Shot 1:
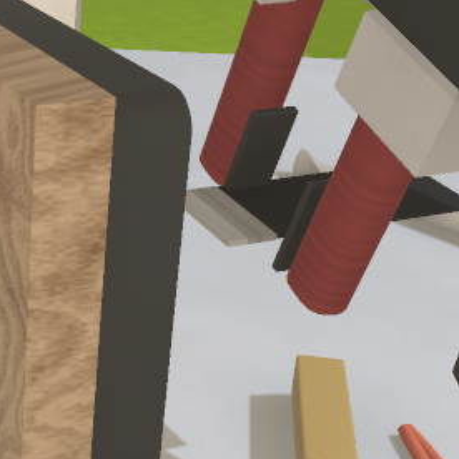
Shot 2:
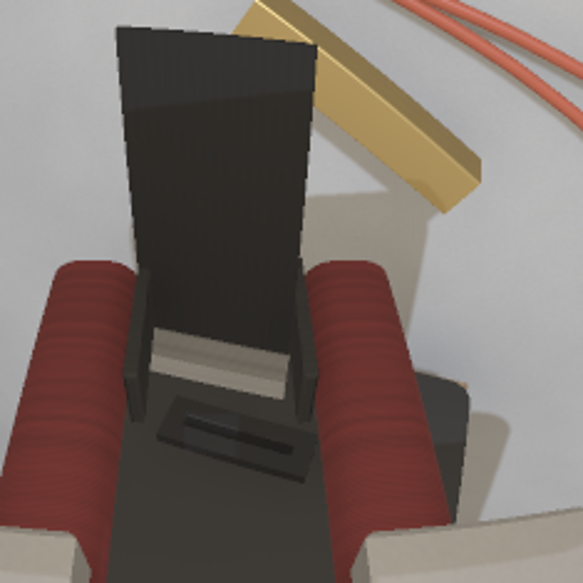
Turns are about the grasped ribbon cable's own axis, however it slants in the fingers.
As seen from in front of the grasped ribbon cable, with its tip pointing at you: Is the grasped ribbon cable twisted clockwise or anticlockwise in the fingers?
anticlockwise
